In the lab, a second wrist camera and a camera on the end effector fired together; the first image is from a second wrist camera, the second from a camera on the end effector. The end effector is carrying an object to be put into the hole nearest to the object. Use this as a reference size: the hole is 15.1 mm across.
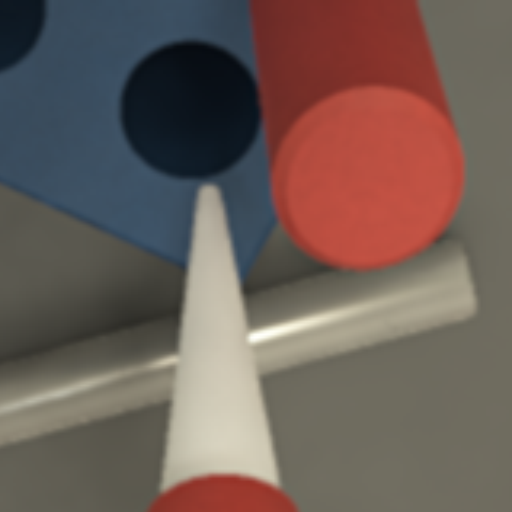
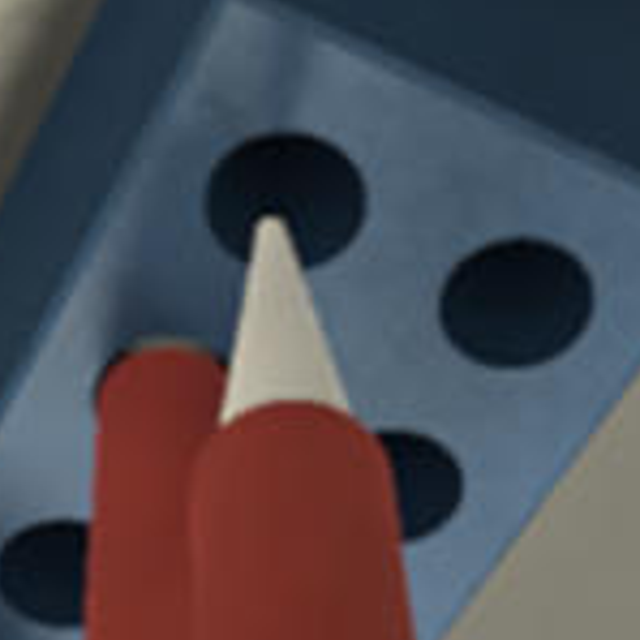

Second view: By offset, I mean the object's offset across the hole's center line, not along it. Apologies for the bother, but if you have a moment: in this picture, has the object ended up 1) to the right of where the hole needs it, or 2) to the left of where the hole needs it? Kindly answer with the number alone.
2

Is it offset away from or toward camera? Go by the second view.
Toward

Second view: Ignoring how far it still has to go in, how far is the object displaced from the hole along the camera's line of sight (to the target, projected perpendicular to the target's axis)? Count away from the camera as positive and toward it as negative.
-3.9 mm

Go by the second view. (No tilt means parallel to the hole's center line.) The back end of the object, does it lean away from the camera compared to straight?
No

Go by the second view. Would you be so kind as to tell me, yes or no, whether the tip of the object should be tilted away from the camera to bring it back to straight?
No

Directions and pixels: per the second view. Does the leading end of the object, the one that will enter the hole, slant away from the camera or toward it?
away
